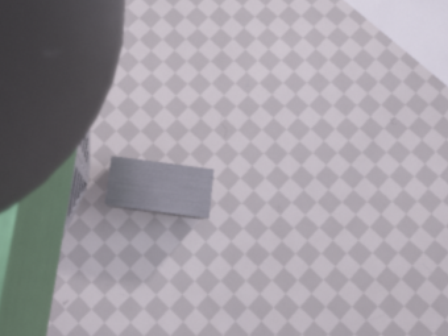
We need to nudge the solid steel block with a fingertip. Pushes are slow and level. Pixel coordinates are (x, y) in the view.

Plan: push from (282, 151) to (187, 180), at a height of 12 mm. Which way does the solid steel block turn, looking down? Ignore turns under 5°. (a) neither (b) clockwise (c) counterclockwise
a

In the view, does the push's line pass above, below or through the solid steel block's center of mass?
Through it

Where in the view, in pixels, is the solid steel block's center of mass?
(157, 188)
